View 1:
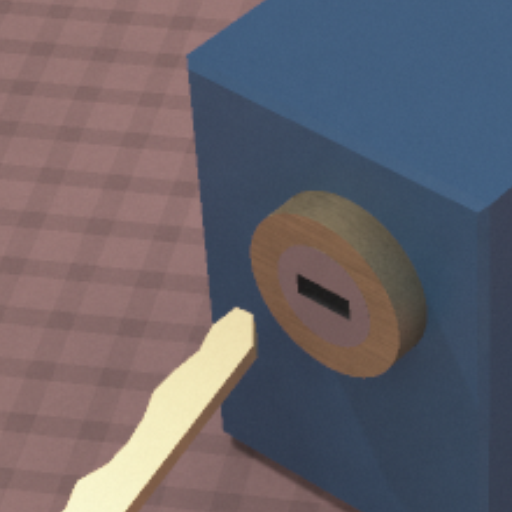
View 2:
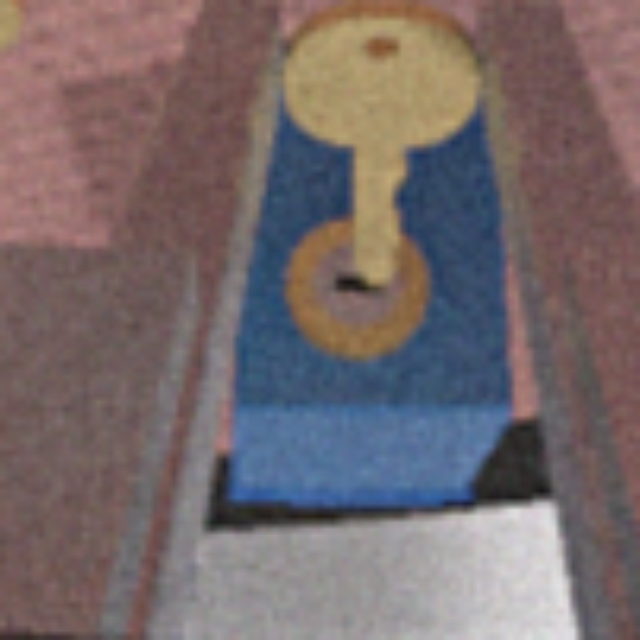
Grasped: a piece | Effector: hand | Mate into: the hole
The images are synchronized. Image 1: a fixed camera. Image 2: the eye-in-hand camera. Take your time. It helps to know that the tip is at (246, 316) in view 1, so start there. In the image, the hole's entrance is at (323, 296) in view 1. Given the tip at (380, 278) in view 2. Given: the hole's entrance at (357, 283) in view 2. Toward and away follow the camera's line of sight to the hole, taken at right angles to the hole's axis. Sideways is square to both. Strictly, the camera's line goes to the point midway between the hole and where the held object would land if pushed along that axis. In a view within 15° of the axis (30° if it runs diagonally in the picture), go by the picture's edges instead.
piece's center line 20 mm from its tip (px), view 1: (128, 468)
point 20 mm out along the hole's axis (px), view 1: (192, 404)
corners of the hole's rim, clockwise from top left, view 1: (296, 272), (349, 300), (350, 320), (298, 292)
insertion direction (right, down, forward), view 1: [0.61, -0.53, 0.59]
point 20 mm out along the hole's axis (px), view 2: (366, 234)
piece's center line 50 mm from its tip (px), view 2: (380, 23)
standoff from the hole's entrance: 9 mm
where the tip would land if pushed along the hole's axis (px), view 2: (376, 298)
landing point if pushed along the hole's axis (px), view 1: (303, 270)
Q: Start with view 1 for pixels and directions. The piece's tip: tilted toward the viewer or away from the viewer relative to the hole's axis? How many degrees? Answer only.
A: toward, 10.2°
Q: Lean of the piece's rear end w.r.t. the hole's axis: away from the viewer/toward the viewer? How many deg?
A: away, 10.2°
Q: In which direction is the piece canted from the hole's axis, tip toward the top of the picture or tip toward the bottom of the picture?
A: up
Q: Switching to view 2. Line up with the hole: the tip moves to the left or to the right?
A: left
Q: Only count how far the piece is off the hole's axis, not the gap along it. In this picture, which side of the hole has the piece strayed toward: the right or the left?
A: It has strayed toward the right.
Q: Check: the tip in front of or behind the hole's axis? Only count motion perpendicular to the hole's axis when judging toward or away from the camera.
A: in front
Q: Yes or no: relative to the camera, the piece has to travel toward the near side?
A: No
